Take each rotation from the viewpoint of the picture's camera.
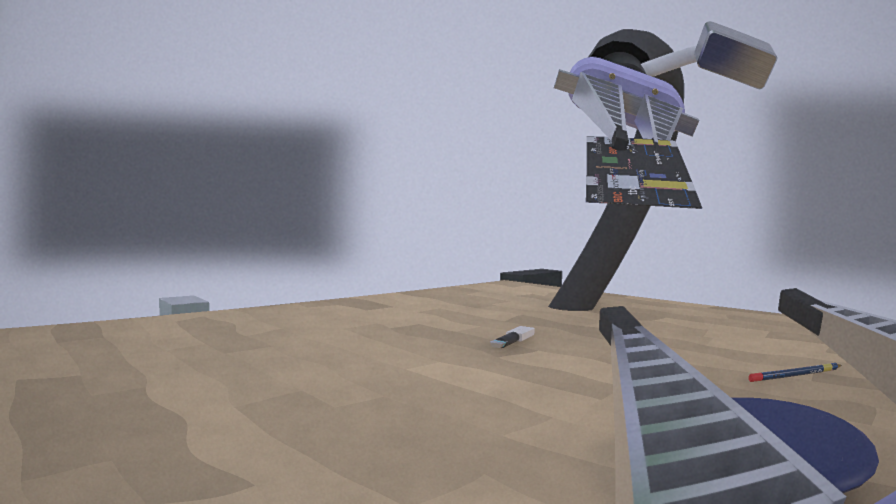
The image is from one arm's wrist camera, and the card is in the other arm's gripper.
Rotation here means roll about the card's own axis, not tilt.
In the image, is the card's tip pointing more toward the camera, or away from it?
toward
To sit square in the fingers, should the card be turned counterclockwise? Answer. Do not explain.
no
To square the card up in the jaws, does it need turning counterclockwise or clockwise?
clockwise
